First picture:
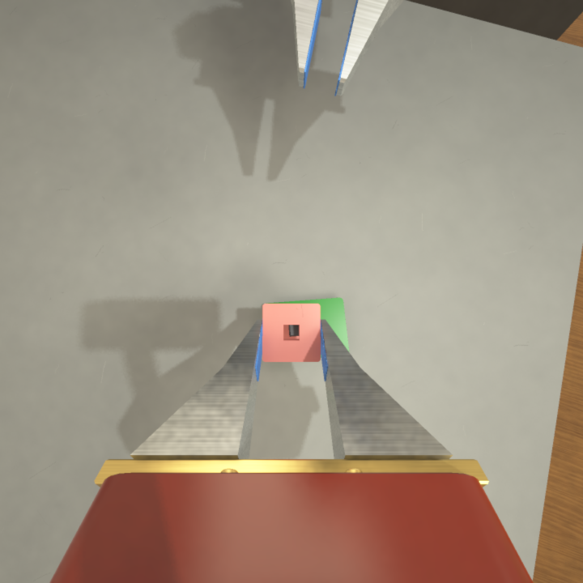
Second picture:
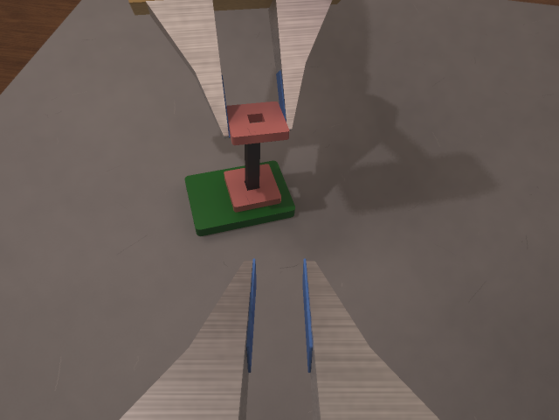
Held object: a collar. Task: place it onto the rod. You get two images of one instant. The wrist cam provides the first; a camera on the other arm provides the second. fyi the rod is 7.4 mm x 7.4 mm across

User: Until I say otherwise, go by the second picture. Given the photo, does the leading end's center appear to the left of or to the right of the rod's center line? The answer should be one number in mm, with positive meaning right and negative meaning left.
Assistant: 2.0
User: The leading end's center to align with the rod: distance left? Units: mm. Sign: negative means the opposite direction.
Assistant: 2.0
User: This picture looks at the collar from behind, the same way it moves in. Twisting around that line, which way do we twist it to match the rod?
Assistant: Counterclockwise.
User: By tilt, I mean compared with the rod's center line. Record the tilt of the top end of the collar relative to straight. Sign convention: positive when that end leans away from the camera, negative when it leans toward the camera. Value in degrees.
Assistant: 7.2°
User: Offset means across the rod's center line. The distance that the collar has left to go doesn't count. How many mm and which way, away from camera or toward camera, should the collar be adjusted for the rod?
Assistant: 1.4 mm toward the camera.
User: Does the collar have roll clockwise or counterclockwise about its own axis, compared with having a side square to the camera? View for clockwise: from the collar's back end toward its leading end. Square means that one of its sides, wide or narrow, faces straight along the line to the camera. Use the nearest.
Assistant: counterclockwise
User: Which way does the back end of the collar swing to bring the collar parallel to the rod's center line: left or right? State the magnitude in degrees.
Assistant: right, 1.1°
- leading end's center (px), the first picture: (291, 331)
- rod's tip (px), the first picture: (295, 329)
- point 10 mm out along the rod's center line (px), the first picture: (295, 329)
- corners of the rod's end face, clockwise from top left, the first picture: (289, 324), (300, 323), (301, 334), (290, 335)
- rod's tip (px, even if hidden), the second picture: (252, 131)
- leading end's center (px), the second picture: (256, 126)
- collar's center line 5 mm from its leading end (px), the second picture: (256, 118)
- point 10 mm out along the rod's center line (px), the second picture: (252, 117)
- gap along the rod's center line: 2.3 mm
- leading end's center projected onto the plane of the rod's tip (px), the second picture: (256, 129)
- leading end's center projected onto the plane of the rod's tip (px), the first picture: (291, 331)
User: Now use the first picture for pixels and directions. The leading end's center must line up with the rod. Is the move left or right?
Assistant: right
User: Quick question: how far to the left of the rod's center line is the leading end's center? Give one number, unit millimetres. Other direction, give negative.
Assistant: 2.2
